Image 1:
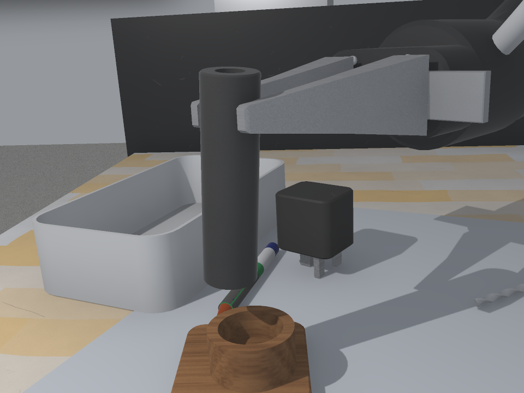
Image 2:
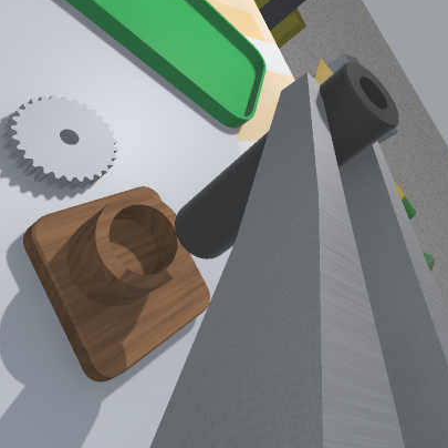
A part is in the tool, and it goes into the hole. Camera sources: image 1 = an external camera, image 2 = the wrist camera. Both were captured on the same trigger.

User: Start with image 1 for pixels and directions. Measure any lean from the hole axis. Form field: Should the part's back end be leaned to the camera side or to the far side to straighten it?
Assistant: The back end should be leaned 4° to the far side.
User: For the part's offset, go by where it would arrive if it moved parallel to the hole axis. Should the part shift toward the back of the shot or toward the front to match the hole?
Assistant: Toward the front
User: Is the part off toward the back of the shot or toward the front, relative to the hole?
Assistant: Toward the back
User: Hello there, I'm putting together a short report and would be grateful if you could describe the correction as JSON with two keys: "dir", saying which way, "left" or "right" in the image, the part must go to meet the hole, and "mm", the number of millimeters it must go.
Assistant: {"dir": "right", "mm": 7.4}
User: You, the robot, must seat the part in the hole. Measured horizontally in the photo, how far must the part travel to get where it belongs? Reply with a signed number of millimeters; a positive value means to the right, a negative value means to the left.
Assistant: +7.4 mm
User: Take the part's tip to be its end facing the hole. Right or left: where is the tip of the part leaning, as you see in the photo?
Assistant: left
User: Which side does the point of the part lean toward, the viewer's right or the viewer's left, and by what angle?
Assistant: The viewer's left, 4°
